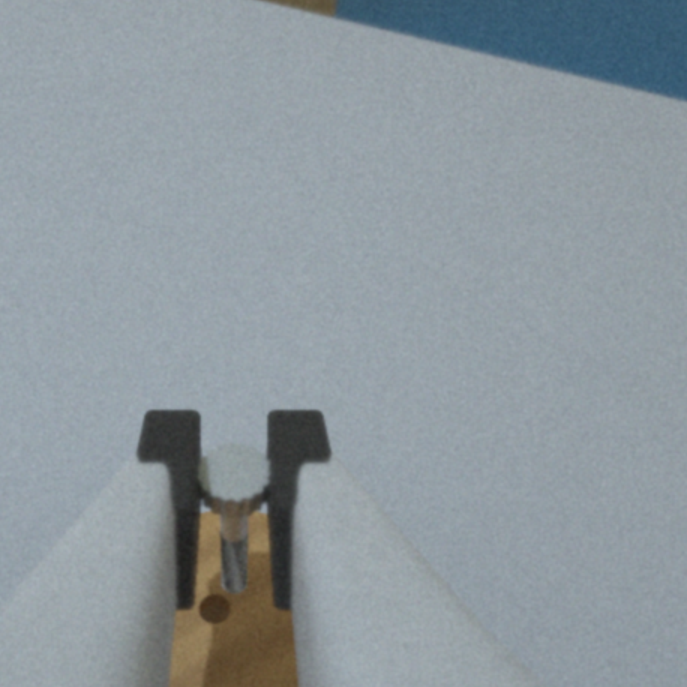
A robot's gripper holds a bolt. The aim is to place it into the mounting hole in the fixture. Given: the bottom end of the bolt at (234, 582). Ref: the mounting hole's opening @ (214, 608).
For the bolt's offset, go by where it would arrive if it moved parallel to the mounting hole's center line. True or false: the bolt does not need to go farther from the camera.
False
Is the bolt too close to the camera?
Yes.
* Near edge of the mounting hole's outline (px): (214, 623)
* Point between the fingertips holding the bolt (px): (234, 455)
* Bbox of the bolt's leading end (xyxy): [220, 570, 247, 594]
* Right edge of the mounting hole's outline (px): (230, 608)
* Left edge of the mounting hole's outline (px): (198, 609)
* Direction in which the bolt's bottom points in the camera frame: [0.00, 0.81, 0.58]
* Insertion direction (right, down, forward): [0.00, 0.81, 0.58]
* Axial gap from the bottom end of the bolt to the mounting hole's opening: 0.71 cm
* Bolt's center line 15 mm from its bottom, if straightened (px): (234, 495)
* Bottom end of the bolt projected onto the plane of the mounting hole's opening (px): (234, 618)
